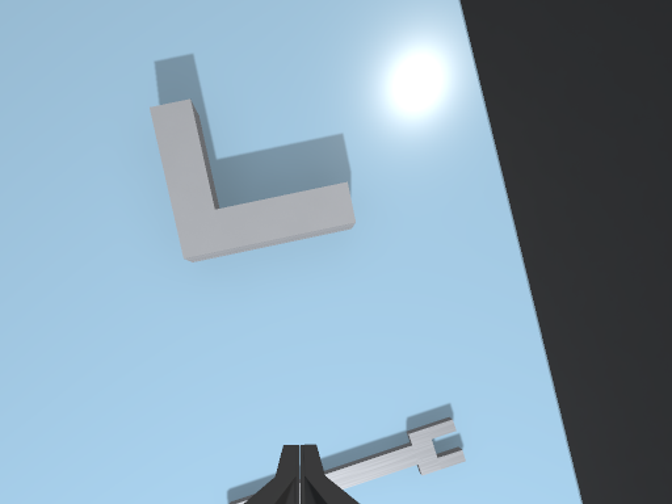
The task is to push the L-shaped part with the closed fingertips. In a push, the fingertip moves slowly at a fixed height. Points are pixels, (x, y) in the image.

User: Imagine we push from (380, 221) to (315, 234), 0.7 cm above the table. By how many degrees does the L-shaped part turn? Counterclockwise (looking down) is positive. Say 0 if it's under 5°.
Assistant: -11
